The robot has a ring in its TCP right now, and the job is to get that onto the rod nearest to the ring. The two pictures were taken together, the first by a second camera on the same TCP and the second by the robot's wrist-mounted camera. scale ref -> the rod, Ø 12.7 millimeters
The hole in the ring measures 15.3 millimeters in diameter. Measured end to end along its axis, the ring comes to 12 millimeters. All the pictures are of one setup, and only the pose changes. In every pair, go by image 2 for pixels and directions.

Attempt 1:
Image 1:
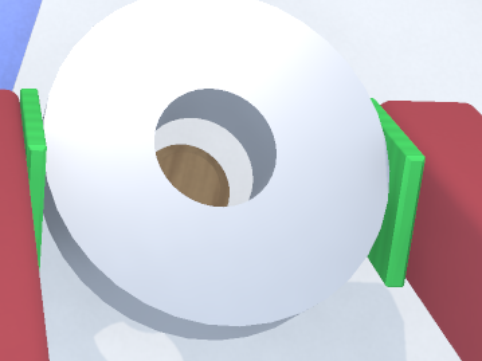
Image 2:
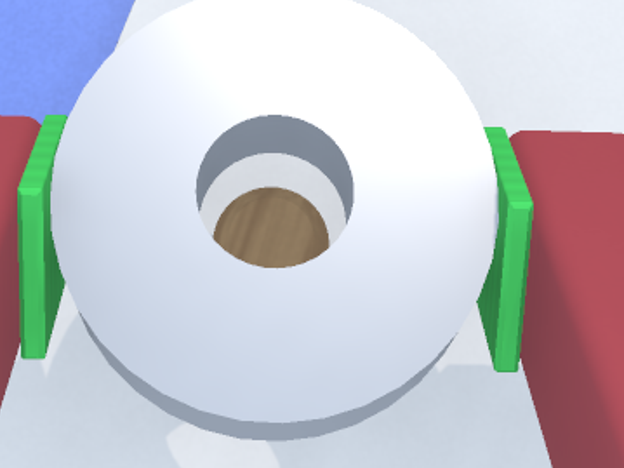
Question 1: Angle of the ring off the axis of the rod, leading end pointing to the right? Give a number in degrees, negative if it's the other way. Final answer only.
0.0

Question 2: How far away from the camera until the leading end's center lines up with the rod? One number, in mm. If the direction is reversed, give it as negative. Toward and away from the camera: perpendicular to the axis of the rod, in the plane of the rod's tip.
0.0
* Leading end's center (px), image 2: (272,223)
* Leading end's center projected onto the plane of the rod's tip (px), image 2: (271,239)

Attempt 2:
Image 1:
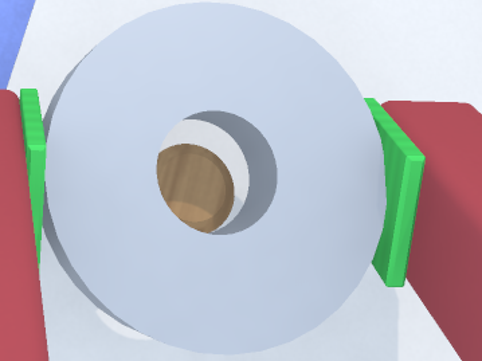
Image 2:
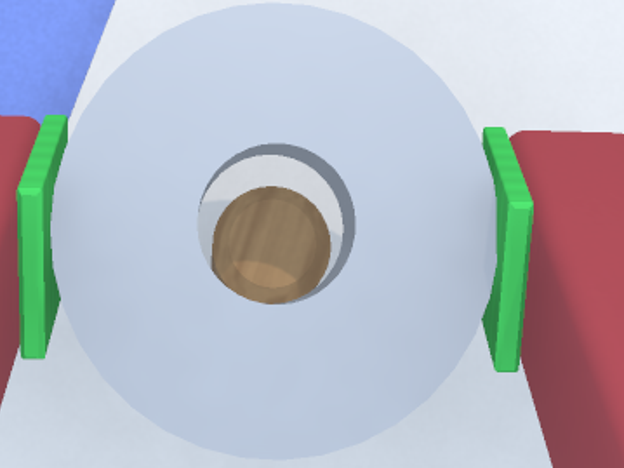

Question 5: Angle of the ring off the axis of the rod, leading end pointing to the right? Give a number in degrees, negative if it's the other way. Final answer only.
-0.4

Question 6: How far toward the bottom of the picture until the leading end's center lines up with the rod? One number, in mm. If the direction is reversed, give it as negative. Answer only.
1.1
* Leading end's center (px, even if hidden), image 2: (270,228)
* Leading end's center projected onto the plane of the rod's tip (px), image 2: (268,232)

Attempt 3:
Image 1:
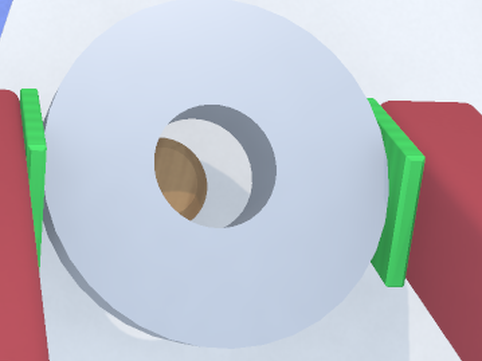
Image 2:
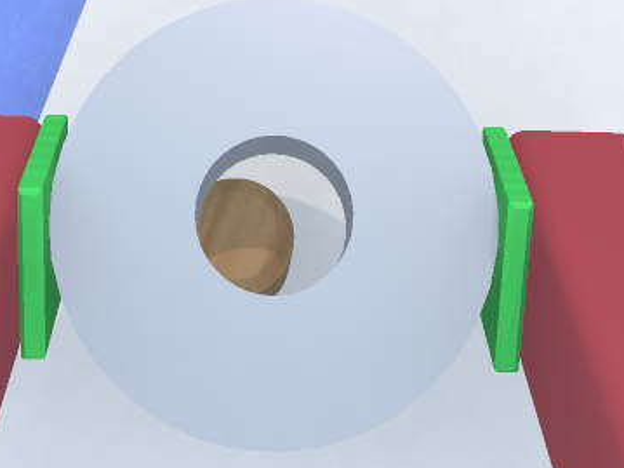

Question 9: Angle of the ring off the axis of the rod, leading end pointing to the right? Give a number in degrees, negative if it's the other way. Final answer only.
0.3

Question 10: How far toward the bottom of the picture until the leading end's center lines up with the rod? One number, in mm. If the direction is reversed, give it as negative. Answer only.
0.5
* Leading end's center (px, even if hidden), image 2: (272,227)
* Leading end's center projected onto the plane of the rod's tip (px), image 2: (272,230)

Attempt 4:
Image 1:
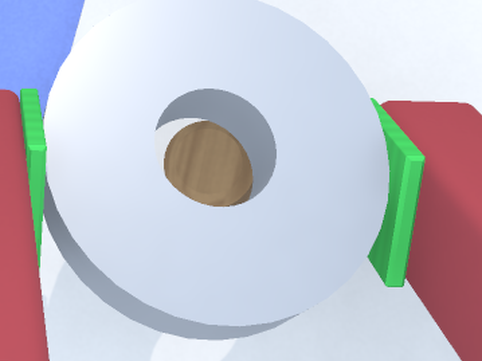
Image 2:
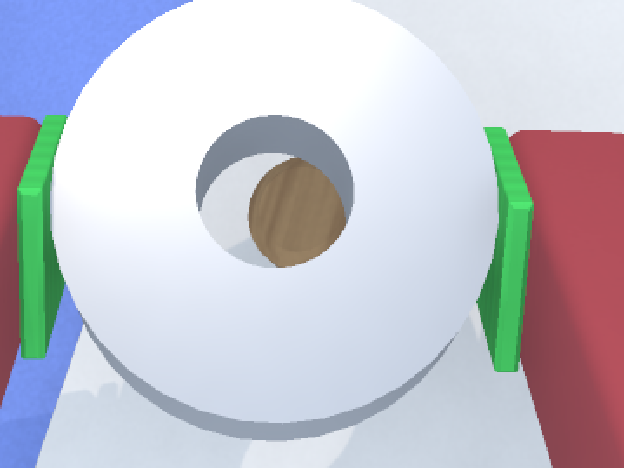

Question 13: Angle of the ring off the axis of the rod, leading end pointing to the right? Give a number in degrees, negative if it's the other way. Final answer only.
-15.5

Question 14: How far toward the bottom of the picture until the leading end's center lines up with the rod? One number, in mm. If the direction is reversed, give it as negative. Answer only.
-3.0
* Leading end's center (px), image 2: (272,223)
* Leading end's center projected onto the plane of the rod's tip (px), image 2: (286,236)
